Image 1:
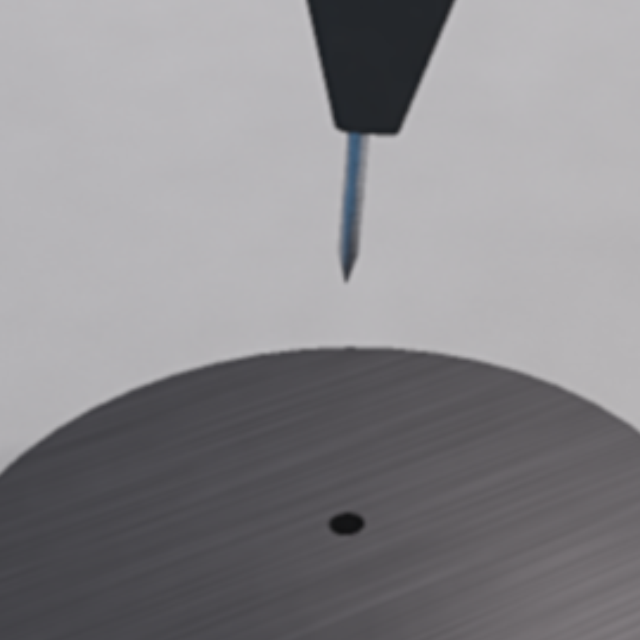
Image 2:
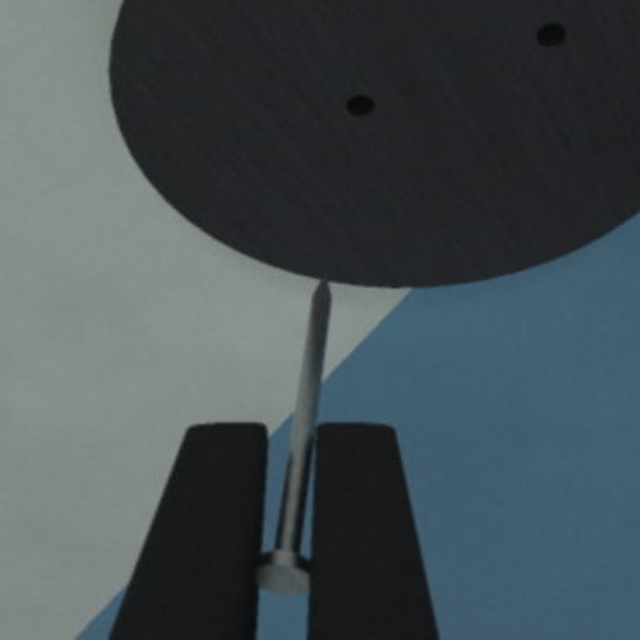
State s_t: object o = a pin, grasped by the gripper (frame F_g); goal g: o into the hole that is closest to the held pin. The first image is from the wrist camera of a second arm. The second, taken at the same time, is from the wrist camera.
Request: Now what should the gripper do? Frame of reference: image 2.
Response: Swing the pin's back end 5° right and 7° to the far side, pivoting on its tip. Shift the pin 4.3 mm right and 1.1 mm to the far side. Then guide it straight in.
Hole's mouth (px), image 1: (346, 524)
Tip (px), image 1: (346, 282)
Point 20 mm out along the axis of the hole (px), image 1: (338, 367)
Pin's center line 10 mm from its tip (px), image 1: (353, 186)
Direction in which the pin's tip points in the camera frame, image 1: [-0.12, 0.83, 0.54]
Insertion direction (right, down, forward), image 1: [-0.01, 0.78, 0.63]
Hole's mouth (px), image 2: (360, 105)
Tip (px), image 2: (325, 274)
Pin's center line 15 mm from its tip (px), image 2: (307, 403)
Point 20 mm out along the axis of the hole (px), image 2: (363, 227)
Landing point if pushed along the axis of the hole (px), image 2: (328, 99)
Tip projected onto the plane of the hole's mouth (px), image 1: (356, 497)
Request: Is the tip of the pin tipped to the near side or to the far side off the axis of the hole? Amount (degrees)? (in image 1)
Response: 5° to the near side
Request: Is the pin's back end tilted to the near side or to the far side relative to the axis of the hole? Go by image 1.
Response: Far side
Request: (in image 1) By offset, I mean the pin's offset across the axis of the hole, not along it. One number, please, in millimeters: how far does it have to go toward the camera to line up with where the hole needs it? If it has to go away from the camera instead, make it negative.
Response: +4.2 mm
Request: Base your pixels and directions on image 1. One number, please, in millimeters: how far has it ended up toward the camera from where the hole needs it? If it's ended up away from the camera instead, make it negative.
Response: -4.2 mm
